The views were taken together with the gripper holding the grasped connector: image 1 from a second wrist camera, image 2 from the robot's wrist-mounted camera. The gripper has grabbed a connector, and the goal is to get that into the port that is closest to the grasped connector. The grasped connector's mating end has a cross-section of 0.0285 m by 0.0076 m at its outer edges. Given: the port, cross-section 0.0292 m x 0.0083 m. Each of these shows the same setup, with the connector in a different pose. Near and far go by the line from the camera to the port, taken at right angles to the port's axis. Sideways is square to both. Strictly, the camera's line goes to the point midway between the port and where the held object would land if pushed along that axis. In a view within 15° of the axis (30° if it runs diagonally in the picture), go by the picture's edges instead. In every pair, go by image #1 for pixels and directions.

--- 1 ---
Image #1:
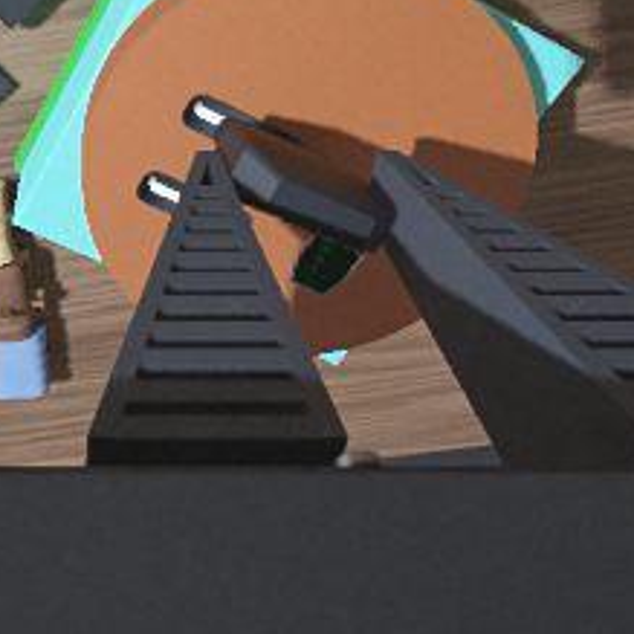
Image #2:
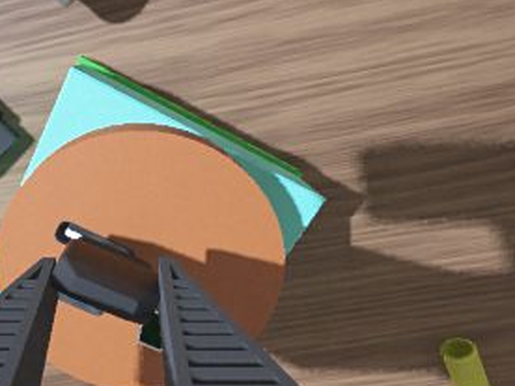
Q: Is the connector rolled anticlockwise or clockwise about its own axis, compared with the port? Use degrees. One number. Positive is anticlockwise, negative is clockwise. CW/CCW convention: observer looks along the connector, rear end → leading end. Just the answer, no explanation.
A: 4

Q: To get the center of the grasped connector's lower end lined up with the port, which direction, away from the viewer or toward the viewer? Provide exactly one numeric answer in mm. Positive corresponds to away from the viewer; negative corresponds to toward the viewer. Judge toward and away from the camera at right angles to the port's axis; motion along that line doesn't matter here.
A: -6.0

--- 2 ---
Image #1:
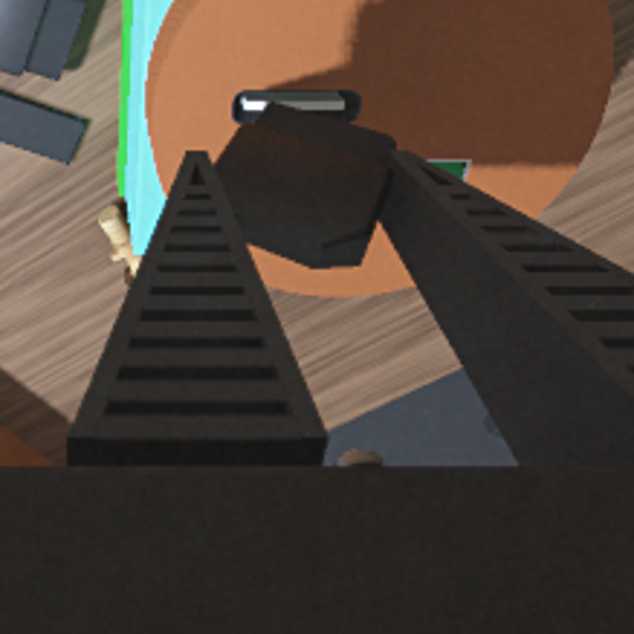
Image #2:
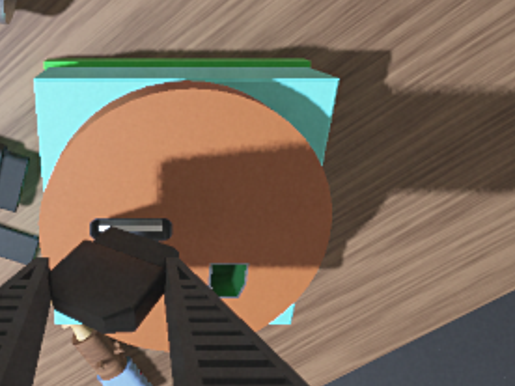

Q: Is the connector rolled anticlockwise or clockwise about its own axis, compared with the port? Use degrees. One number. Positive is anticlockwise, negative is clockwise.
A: 0

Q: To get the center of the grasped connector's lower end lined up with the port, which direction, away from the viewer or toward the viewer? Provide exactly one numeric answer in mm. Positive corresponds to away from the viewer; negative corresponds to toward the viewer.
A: -2.6

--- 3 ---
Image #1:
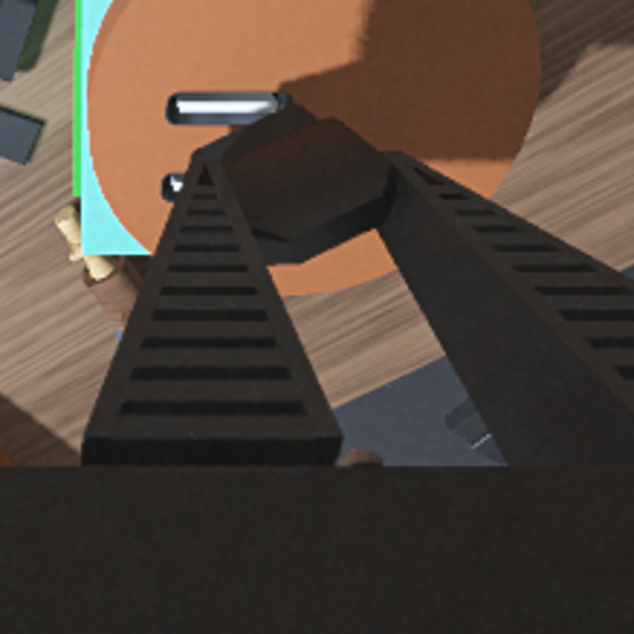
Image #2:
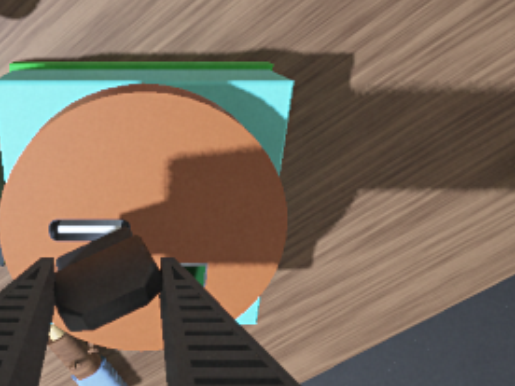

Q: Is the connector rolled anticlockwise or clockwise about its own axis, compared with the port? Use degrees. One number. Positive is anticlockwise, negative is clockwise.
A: 21

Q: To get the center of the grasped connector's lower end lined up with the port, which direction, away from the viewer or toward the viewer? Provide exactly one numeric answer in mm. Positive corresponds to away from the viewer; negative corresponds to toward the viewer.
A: -3.6

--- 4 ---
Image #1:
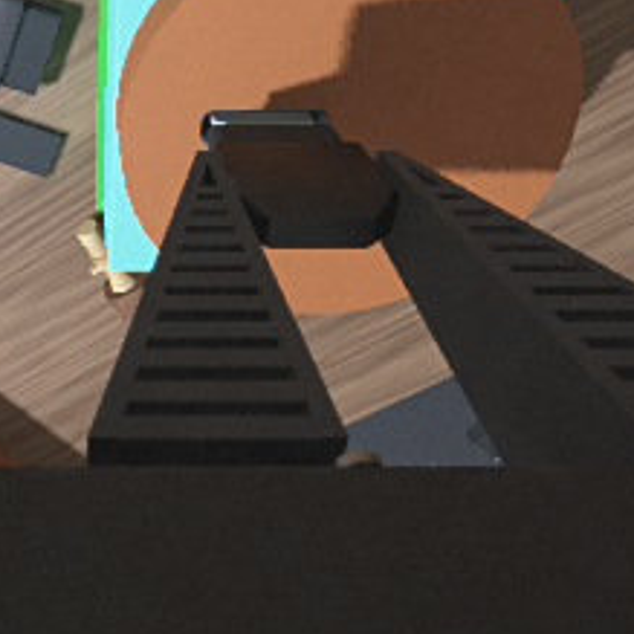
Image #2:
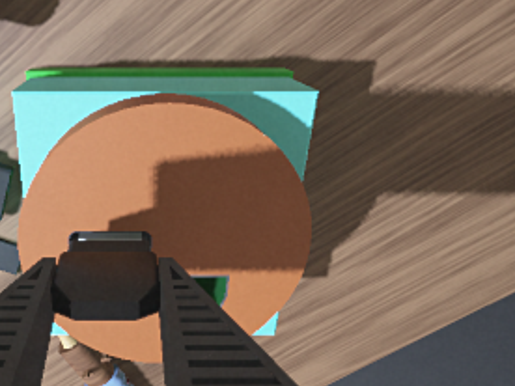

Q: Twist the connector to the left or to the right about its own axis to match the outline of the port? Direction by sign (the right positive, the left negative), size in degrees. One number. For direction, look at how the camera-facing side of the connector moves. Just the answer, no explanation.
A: 0

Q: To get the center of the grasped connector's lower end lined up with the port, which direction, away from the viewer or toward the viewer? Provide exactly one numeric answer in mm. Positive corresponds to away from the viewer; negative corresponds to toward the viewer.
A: 0.0
